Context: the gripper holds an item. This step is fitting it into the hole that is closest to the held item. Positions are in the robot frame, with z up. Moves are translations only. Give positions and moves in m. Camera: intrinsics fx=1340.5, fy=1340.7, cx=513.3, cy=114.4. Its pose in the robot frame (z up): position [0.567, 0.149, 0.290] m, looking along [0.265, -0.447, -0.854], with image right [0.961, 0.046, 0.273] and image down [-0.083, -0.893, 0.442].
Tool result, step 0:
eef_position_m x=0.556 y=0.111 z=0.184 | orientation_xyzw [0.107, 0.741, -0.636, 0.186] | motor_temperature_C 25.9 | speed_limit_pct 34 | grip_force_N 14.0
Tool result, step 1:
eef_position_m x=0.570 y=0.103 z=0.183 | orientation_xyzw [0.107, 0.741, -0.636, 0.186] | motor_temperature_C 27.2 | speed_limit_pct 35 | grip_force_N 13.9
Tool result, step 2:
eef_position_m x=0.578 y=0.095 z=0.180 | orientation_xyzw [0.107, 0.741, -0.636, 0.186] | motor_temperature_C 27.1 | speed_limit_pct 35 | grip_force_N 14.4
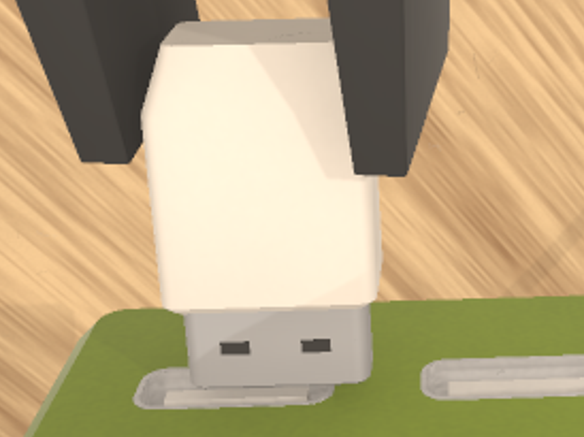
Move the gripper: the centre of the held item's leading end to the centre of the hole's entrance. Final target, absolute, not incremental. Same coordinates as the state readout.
x=0.574 y=0.093 z=0.179
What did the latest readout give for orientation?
[0.107, 0.741, -0.636, 0.186]
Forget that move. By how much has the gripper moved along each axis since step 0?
x=0.022 y=-0.016 z=-0.004
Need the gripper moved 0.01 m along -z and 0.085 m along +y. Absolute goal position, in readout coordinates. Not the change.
x=0.578 y=0.180 z=0.170
